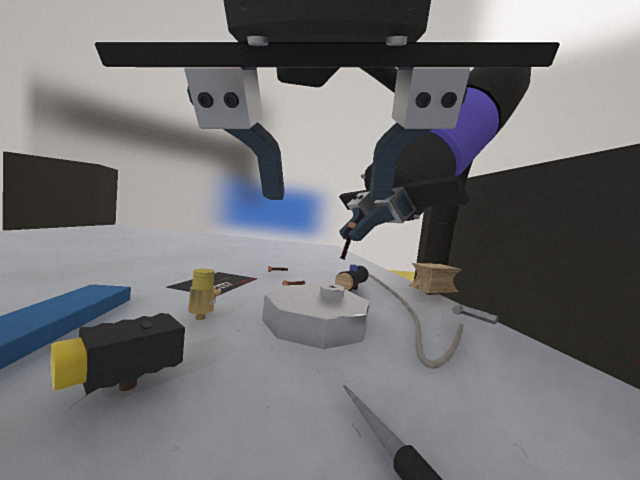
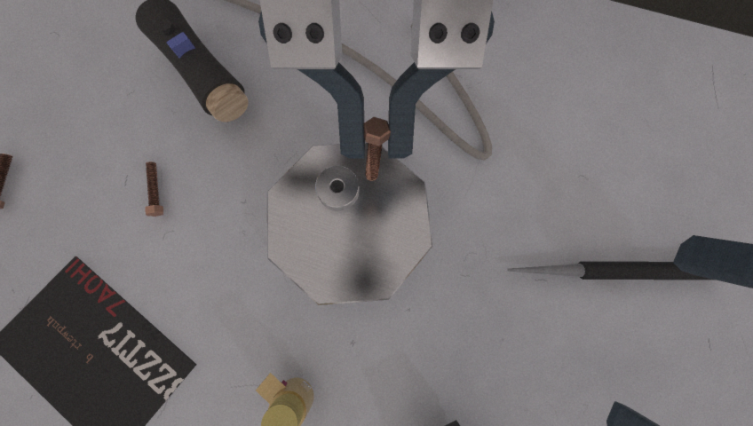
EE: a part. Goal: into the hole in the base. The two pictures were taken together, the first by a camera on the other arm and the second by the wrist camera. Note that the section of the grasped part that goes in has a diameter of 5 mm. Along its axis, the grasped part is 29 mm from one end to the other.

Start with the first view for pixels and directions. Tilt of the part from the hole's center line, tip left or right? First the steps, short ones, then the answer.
Tip at [342, 259]
20 mm back along its center line: [350, 234]
If it were straight, that would be at [345, 233]
The difference has a component of 5.5 px right
At about 1.31 px/mm, that's 5.5 / 1.31 = 4.2 mm
Its top leans asin(4.2 / 20) = 12° that way, so its tip points left
So: Left
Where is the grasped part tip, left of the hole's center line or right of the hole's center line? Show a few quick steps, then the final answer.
Tip at [342, 259], hole at [332, 286]
Gap along the axis ≈ 26.3 mm
Pushed straight in, it lands at [338, 292]
Its miss has a component of 6.3 px right
Scale that way ≈ 1.24 px/mm
Offset = 6.3 / 1.24 = 5.1 mm
So: Right
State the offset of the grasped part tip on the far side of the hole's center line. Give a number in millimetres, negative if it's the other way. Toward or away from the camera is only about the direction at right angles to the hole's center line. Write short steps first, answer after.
The first view: tip at [342, 259], hole at [332, 286]
The second view: tip at [371, 175], hole at [337, 186]
Let g be the gap along the axis, d the offset away from the first view's camera, and s the offset to the right in the first view
s ≈ 5.1 mm
In the first view it looks 21.7 mm out along the axis: 0.97 g + 0.24 d = 21.7
In the second view it looks 14.0 mm across the axis (right is positive): -0.67 d + 0.74 s = 14.0
Solving: g = 26.1 mm, d = -15.3 mm
So: -15.3
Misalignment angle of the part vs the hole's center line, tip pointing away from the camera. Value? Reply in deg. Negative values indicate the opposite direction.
-5
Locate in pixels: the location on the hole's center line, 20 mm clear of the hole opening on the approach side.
[335, 263]
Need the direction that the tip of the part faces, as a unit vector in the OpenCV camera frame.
[-0.32, 0.95, 0.01]
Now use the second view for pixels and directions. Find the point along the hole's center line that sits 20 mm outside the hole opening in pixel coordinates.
[332, 172]
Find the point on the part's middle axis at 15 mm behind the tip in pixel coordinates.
[374, 153]
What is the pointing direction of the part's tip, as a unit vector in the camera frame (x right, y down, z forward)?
[-0.07, 0.42, 0.91]
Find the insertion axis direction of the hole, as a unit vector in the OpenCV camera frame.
[-0.03, 0.21, 0.98]
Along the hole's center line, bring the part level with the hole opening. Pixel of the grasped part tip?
[370, 193]
